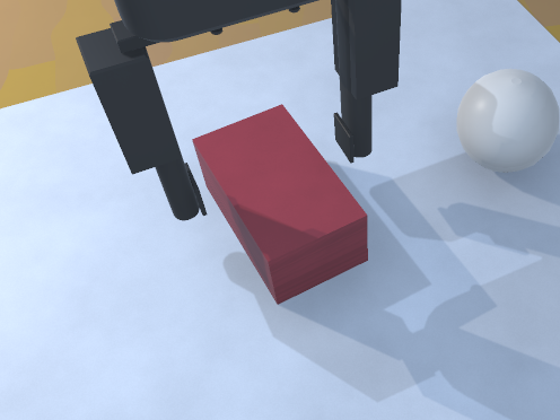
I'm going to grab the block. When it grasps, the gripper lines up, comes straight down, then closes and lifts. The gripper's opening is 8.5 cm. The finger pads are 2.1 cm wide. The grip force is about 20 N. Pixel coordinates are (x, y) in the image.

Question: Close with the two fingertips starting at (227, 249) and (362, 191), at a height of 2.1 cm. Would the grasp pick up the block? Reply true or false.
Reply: true
